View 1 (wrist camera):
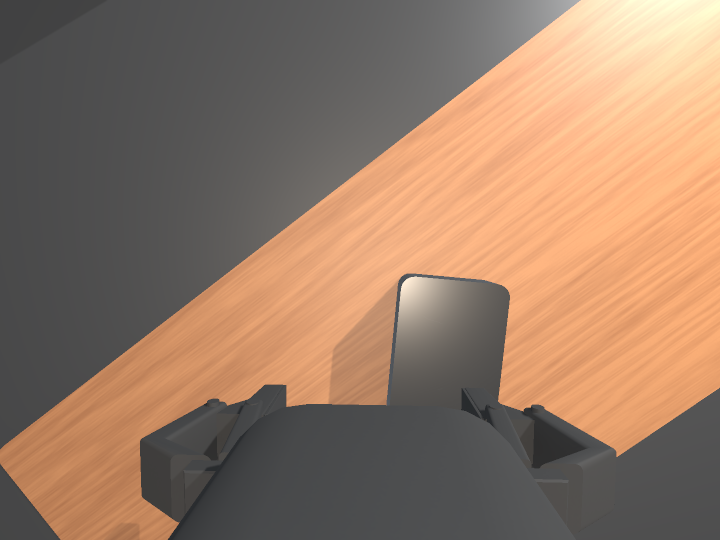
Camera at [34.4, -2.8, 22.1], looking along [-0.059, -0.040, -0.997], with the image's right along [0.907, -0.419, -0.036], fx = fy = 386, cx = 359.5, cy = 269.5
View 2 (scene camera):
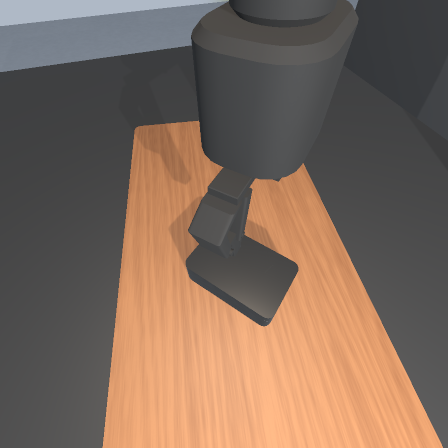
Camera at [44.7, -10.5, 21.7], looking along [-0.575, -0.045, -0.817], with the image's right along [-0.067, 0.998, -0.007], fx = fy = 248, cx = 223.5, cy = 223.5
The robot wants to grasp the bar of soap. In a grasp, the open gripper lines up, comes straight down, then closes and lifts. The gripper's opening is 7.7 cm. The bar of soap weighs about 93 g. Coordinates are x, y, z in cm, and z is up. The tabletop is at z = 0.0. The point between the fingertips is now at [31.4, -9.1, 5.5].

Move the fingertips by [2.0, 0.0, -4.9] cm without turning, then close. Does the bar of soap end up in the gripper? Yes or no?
No

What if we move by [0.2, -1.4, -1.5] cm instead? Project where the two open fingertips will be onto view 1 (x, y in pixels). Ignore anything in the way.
[309, 414] and [469, 417]

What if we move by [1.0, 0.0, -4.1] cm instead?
[319, 364] and [460, 367]

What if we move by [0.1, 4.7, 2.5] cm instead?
[219, 317] and [425, 319]
